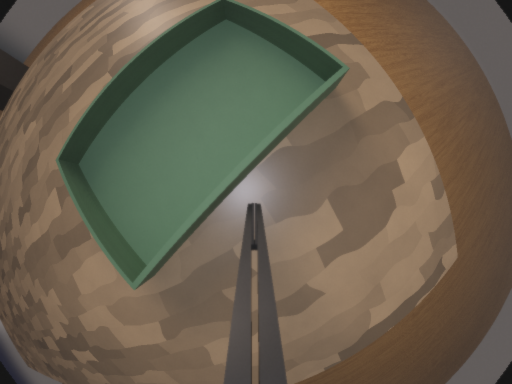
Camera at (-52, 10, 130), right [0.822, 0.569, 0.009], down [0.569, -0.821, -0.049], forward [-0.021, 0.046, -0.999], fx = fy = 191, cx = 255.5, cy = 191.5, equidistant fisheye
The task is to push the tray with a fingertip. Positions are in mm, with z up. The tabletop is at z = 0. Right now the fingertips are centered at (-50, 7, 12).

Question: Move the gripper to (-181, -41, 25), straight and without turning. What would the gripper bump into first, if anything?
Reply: The tray

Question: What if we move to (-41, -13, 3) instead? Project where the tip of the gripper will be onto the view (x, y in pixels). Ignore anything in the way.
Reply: (247, 238)

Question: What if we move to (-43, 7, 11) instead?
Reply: (263, 213)
